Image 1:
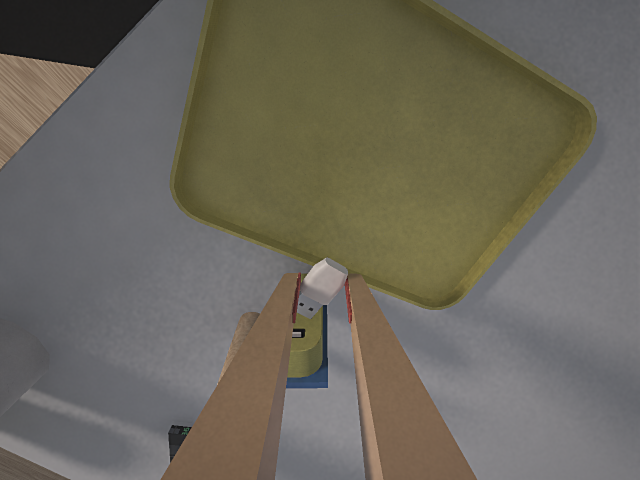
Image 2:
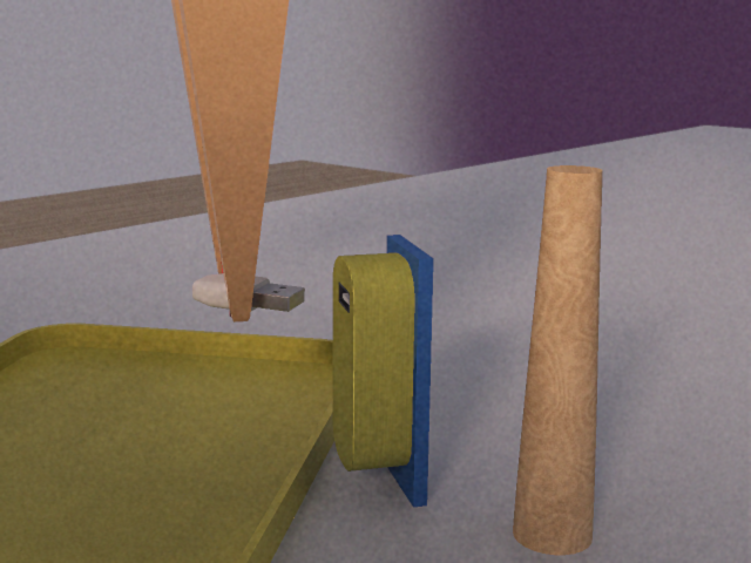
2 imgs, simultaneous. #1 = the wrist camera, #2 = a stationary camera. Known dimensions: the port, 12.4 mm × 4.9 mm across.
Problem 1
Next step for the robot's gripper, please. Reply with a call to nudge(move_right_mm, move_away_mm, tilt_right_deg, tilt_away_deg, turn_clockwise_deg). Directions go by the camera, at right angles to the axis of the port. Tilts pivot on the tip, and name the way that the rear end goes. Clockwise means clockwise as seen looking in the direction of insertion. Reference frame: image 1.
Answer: nudge(-5.3, -0.5, -33, 7, 0)
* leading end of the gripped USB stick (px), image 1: (300, 311)
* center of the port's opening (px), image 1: (291, 333)
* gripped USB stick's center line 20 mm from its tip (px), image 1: (323, 283)
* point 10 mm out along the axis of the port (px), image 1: (289, 317)
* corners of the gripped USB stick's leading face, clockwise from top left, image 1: (290, 302), (311, 313), (310, 319), (289, 309)
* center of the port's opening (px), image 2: (344, 297)
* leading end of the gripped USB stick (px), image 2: (297, 299)
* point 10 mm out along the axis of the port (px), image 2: (310, 299)
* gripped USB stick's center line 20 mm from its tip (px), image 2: (235, 291)
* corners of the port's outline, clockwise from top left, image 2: (339, 283), (349, 294), (349, 311), (339, 299)
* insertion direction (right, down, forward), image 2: [0.96, -0.06, 0.26]
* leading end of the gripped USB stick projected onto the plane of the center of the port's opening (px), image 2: (339, 296)
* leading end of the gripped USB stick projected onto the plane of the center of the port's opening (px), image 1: (301, 331)
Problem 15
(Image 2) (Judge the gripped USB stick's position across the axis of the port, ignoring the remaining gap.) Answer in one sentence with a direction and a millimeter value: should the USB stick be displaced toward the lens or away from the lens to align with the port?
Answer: It should be displaced 5.3 mm toward the lens.
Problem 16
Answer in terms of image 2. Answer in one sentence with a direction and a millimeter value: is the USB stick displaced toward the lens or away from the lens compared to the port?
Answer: It is displaced 5.3 mm away from the lens.
